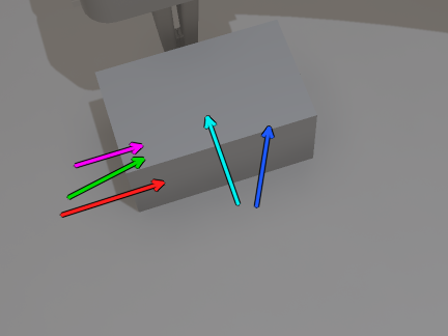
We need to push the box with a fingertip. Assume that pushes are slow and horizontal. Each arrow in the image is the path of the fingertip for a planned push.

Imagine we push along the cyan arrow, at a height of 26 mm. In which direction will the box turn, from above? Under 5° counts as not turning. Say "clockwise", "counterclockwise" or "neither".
neither
